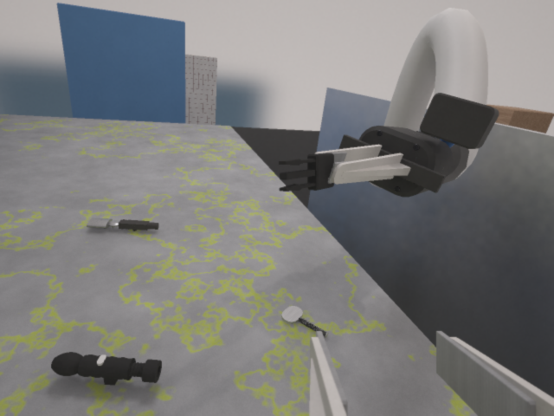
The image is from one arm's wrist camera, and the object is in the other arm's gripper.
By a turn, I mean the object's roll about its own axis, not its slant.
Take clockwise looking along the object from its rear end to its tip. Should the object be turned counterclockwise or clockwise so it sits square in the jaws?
Counterclockwise
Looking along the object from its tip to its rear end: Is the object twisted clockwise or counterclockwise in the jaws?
Counterclockwise
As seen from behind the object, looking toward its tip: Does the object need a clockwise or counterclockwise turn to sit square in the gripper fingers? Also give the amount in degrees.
Counterclockwise, 22 degrees
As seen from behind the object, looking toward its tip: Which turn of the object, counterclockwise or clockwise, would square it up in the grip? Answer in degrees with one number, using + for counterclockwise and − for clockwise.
22
